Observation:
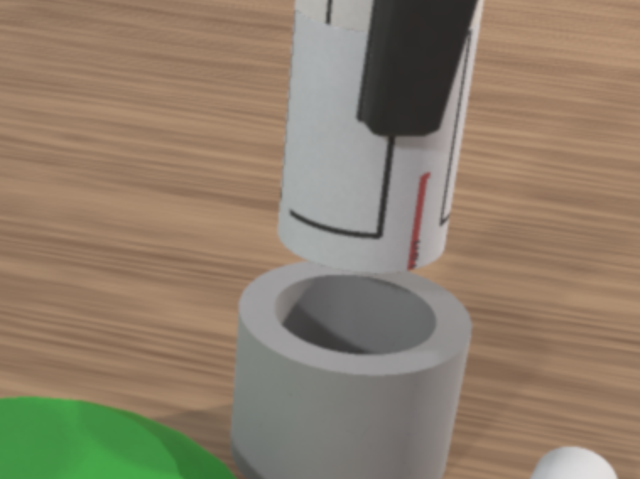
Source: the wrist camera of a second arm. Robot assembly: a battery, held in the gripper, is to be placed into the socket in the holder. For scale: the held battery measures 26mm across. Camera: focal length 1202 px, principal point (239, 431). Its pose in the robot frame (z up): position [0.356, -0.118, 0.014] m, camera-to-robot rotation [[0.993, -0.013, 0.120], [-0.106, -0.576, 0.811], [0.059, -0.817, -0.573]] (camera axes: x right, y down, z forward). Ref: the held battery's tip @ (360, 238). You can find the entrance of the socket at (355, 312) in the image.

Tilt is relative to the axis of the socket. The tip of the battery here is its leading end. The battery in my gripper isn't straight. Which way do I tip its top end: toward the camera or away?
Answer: Toward the camera.
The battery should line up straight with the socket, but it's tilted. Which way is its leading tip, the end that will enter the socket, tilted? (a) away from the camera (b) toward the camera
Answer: b
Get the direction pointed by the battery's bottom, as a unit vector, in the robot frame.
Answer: [0.00, -0.03, -1.00]
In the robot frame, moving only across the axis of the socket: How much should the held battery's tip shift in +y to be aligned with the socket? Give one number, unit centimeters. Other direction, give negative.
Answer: 0.05
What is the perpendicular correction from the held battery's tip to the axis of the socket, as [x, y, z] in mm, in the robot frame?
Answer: [0.8, 0.5, 0.0]
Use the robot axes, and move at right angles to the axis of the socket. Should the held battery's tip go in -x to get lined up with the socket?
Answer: no
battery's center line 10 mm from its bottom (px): (367, 178)
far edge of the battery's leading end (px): (364, 207)
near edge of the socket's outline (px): (349, 354)
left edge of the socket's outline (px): (274, 303)
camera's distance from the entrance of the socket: 19.8 cm
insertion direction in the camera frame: [-0.06, 0.82, 0.57]
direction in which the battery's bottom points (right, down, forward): [-0.05, 0.84, 0.55]
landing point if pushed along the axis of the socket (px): (350, 314)
